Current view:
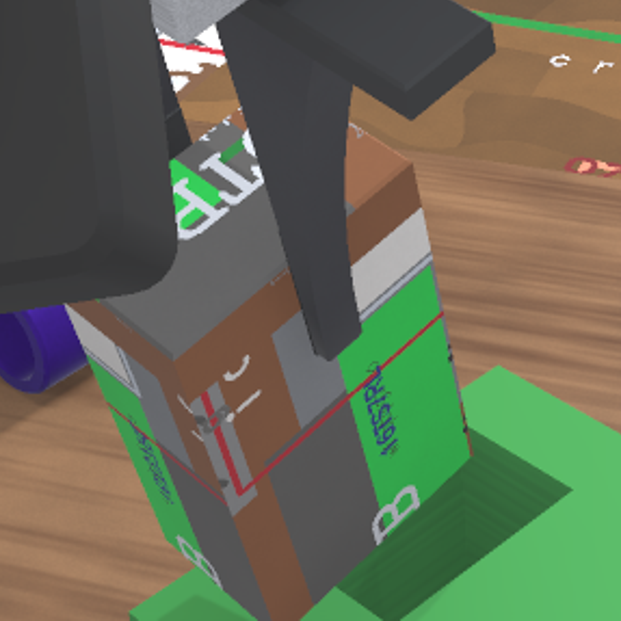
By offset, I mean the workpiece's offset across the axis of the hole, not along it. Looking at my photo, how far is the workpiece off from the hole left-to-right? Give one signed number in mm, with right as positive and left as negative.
-20.7 mm
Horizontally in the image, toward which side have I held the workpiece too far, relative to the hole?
The left.
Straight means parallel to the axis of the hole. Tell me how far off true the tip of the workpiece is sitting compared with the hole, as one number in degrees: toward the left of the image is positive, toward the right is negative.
-6°
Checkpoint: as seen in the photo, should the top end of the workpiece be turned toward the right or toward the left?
right
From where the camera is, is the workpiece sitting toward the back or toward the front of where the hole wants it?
front
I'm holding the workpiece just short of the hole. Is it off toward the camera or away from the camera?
It's off toward the camera.
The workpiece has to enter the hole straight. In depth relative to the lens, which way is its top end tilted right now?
Toward the lens
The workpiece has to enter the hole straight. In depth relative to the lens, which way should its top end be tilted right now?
Away from the lens
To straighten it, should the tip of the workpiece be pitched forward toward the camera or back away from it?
The tip should be pitched forward toward the camera.
